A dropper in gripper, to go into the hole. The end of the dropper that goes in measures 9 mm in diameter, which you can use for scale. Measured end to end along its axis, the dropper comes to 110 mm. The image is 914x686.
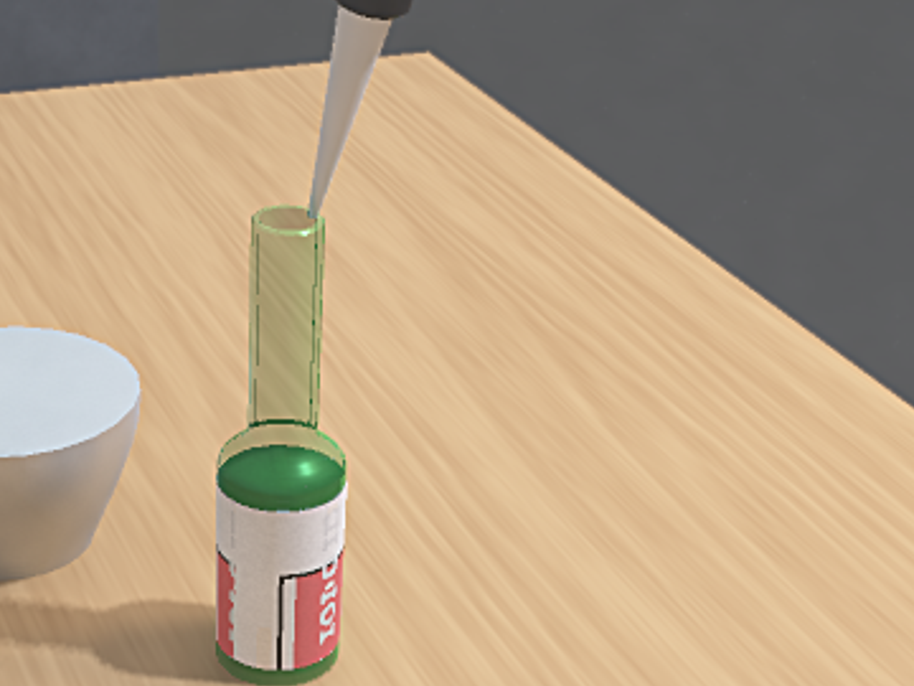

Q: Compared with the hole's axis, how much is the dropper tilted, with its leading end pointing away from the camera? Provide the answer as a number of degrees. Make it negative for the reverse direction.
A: 7
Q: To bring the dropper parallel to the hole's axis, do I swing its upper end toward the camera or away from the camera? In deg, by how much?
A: away, 7 degrees
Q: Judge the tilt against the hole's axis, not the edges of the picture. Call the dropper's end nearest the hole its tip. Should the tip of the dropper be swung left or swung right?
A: It should be swung right.
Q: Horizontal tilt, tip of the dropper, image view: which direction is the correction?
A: Right
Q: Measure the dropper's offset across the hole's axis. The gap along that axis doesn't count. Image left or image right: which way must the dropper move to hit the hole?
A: Image left
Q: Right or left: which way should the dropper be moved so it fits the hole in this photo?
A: left
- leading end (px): [312, 216]
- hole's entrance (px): [288, 218]
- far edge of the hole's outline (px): [288, 207]
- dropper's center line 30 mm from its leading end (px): [354, 56]
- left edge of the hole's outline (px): [258, 217]
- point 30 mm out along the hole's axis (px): [292, 46]
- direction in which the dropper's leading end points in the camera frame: [-0.24, 0.81, 0.53]
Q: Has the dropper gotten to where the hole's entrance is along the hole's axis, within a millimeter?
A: yes
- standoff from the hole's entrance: 0.04 cm
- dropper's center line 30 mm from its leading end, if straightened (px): [318, 44]
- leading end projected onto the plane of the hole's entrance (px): [312, 217]
